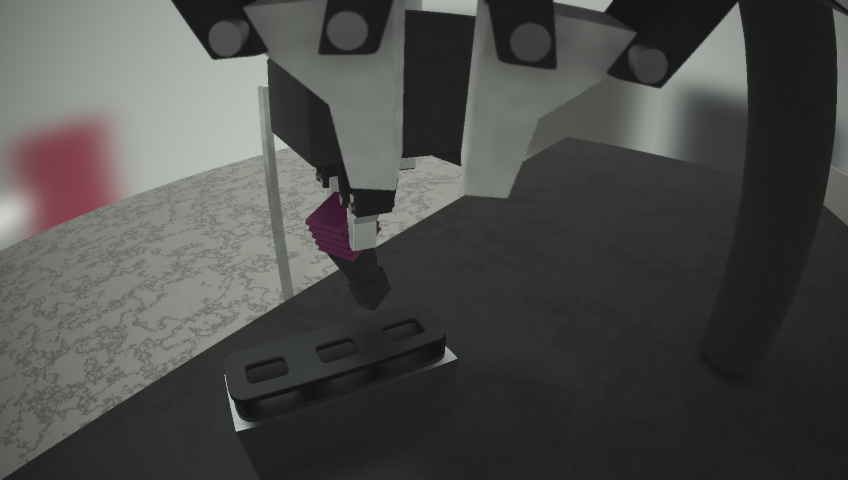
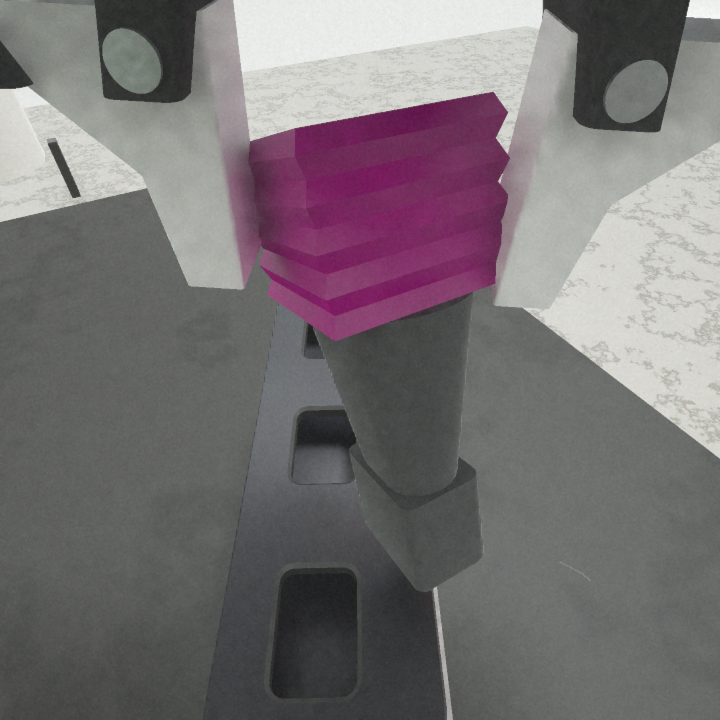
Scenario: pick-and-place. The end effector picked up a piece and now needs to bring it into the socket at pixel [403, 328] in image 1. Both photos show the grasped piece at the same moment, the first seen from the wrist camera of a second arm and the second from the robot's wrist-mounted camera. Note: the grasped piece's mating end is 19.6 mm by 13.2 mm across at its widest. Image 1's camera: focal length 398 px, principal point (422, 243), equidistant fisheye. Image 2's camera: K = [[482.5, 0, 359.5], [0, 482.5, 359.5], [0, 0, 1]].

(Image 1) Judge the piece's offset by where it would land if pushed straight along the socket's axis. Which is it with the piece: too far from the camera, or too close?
Too far from the camera, 13.7 mm.

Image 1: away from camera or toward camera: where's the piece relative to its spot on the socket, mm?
away from camera, 13.7 mm

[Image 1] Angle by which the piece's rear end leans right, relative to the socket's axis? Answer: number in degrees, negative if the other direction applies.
-14

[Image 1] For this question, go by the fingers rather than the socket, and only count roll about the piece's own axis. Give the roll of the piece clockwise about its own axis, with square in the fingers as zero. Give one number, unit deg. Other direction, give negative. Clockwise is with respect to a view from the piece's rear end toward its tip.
-29

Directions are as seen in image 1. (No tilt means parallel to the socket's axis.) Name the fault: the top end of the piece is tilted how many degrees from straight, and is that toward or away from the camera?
16 degrees toward the camera

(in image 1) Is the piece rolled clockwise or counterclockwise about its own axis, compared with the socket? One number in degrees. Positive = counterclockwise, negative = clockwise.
+28

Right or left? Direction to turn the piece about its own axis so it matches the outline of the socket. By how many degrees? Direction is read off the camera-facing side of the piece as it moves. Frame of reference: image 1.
28 deg left
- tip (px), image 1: (374, 296)
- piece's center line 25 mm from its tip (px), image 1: (361, 267)
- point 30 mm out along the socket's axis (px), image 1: (403, 284)
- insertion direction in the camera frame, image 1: [-0.01, 0.90, 0.43]
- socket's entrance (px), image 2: (315, 625)
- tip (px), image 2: (421, 539)
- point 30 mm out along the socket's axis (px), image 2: (296, 553)
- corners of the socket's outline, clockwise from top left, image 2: (280, 567), (356, 565), (357, 696), (266, 697)
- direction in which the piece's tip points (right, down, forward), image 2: [0.18, 0.89, 0.42]
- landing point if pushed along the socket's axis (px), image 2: (416, 572)
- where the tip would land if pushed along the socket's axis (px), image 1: (375, 315)
